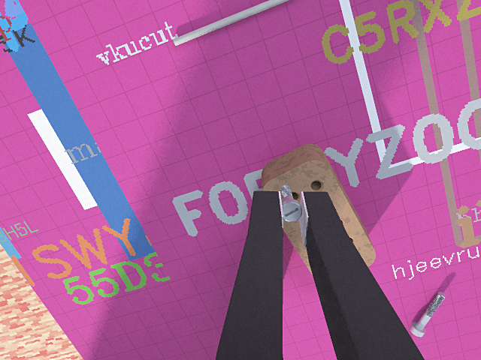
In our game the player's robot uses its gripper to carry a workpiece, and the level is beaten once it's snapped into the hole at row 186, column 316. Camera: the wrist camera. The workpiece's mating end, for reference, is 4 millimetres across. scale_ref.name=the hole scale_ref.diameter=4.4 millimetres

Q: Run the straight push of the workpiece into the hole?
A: Not yet. Tilt the workpiece's tail end 3° to the left and 10° further from the camera, pivoting on its leading end. Shift the workpiece 12 mm to the right and 3 mm further from the camera. Then guide it straight in.
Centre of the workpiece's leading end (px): (285, 189)
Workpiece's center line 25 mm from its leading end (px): (291, 210)
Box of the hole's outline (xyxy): [311, 181, 321, 191]
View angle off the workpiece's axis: 18°
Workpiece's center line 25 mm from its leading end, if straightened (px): (290, 221)
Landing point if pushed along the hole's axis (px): (285, 185)
